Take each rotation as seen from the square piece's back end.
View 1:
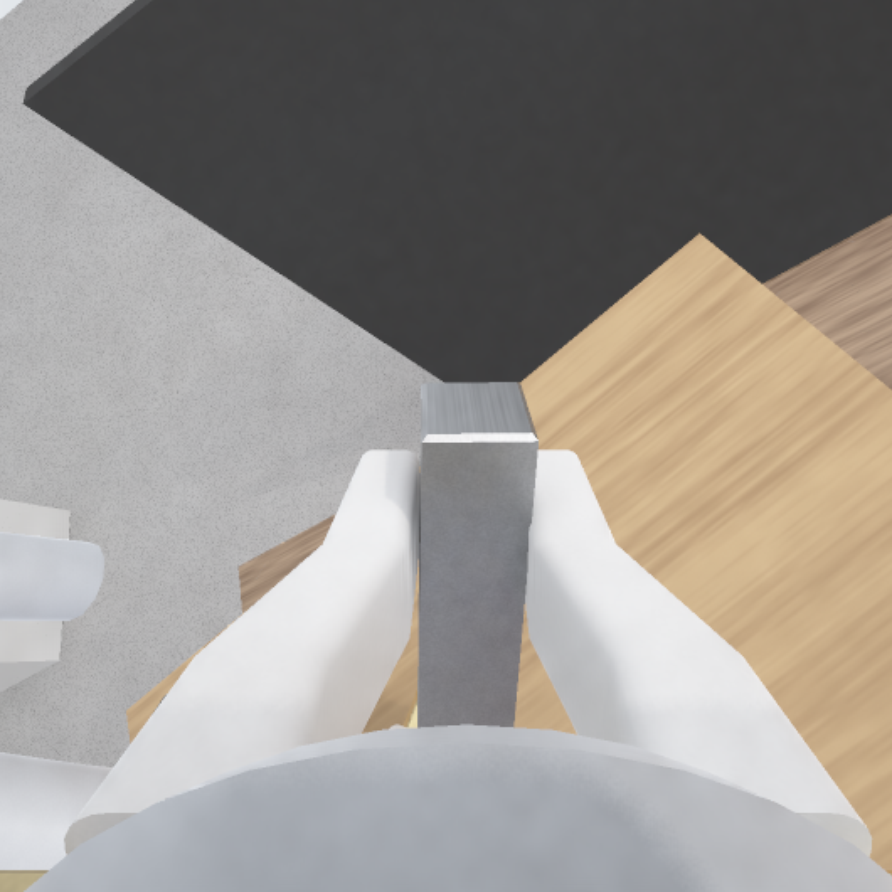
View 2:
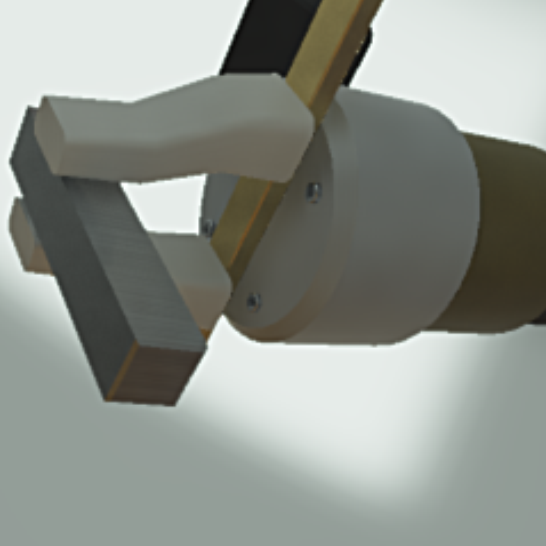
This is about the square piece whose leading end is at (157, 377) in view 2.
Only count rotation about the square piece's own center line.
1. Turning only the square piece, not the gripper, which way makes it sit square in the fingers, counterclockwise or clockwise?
Clockwise
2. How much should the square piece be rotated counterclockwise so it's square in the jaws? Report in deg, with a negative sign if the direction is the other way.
-5
